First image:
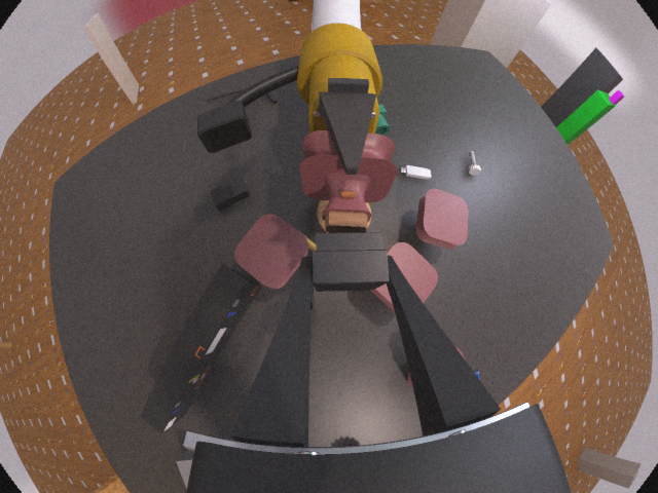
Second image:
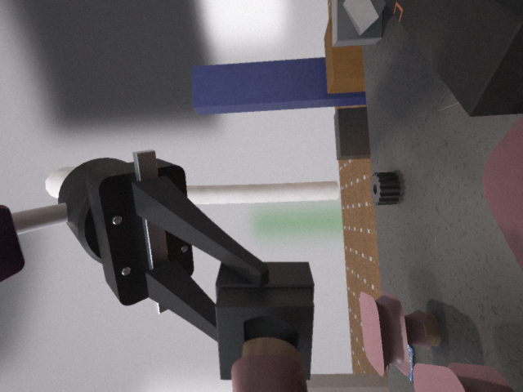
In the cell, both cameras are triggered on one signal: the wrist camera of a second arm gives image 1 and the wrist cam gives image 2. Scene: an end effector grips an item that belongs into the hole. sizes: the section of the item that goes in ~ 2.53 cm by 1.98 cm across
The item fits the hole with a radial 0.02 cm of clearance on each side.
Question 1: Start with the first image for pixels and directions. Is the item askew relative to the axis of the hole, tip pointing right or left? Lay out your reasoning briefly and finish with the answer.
Tip at (346, 230)
30 mm back along its center line: (347, 185)
If it were straight, that would be at (343, 185)
The difference has a component of 3.1 px right
At about 1.58 px/mm, that's 3.1 / 1.58 = 2.0 mm
Its tail end leans asin(2.0 / 30) = 4° that way, so its tip points left
Final answer: Left
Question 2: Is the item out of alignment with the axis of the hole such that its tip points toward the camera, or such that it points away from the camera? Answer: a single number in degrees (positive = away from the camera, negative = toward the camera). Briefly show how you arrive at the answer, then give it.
Tip at (346, 230)
30 mm back along its center line: (347, 185)
If it were straight, that would be at (343, 185)
The difference has a component of 0.3 px away from the camera
At about 0.78 px/mm, that's 0.3 / 0.78 = 0.4 mm
Its tail end leans asin(0.4 / 30) = 1° that way, so its tip points toward the camera
Final answer: -1
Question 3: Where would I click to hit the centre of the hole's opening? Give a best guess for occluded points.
(346, 242)
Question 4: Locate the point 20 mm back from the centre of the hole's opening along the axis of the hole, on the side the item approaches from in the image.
(345, 210)
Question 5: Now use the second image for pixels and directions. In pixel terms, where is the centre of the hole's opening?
(264, 345)
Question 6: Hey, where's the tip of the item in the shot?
(265, 363)
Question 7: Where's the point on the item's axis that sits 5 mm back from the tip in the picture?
(266, 378)
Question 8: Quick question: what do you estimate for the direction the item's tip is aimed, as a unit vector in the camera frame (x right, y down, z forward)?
[0.00, -0.38, 0.93]
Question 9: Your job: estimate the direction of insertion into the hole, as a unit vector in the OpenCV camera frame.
[0.01, -0.31, 0.95]
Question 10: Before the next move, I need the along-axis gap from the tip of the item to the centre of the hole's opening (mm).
7.4
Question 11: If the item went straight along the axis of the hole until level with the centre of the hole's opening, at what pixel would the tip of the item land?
(265, 345)
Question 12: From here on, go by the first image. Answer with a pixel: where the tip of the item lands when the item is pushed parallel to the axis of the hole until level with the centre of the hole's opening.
(346, 242)
